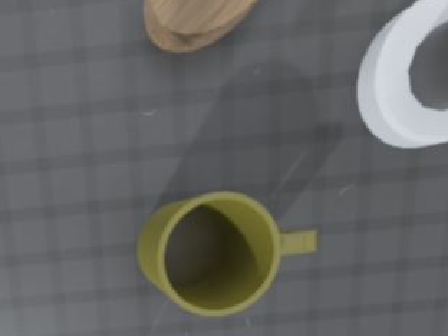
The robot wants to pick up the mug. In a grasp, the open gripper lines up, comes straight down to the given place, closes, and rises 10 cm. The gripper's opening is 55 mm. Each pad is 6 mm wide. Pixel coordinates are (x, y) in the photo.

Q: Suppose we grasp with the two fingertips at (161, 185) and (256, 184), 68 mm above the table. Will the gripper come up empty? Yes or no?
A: Yes
